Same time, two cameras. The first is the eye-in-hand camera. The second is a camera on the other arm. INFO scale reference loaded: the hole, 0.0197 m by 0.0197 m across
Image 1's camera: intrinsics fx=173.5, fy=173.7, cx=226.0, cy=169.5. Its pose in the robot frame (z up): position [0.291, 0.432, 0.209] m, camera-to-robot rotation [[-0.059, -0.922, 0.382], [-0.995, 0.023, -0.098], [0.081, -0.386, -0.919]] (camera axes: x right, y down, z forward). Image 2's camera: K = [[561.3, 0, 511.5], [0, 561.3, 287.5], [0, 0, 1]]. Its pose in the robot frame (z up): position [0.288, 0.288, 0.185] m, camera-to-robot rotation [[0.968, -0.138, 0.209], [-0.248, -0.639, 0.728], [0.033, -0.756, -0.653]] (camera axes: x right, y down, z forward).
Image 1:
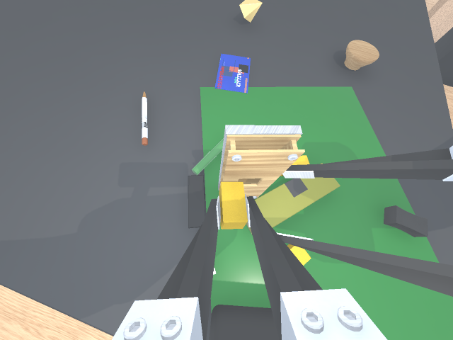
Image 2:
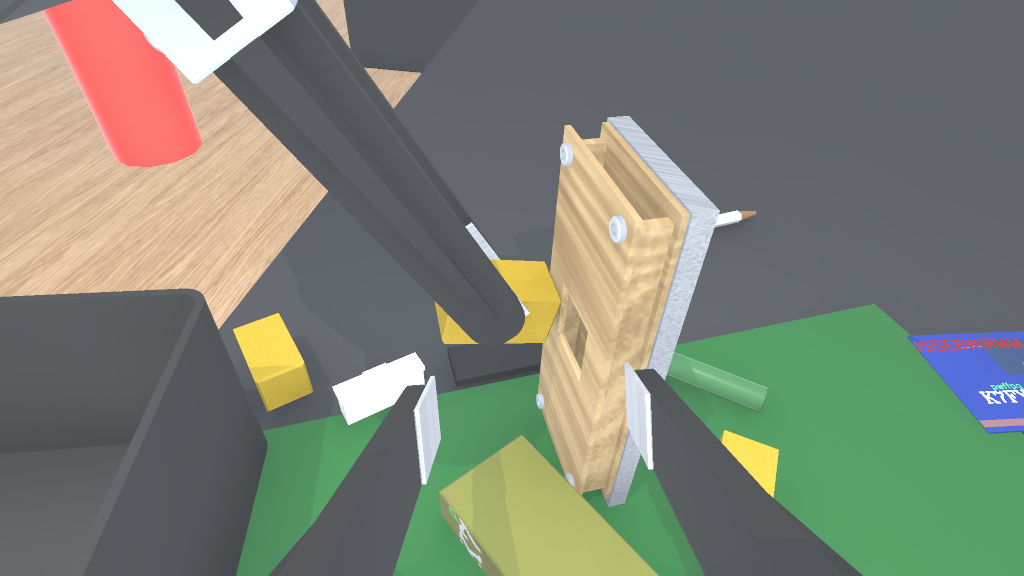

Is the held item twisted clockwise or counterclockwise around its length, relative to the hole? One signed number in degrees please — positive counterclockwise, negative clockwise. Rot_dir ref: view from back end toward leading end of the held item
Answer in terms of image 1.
-3
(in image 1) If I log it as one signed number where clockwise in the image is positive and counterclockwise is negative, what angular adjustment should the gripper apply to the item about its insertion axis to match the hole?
-3°
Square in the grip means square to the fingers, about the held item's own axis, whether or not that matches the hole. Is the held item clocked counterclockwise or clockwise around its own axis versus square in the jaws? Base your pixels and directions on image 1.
clockwise
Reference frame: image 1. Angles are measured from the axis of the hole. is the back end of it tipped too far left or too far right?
right
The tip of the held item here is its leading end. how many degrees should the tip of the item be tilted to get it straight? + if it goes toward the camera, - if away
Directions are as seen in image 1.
+11°
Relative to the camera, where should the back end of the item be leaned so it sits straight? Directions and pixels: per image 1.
Away from the camera
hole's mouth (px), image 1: [248, 182]
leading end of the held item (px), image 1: [230, 186]
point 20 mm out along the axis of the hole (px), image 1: [251, 205]
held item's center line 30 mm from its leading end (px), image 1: [233, 220]
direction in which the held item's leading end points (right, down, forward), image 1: [-0.06, -0.83, 0.56]
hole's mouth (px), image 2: [571, 332]
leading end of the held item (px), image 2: [546, 302]
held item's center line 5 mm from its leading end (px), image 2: [532, 301]
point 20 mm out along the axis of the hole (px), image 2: [506, 343]
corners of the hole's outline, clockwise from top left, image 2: [564, 287], [586, 332], [578, 378], [558, 332]
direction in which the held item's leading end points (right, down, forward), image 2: [0.94, 0.02, 0.33]
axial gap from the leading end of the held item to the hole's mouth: 2.7 mm
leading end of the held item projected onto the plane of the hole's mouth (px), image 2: [554, 300]
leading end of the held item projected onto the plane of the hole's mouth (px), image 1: [230, 183]
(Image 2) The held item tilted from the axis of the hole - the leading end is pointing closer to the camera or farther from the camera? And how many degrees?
farther, 8°
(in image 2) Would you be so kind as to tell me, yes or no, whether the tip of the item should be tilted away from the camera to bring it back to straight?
No
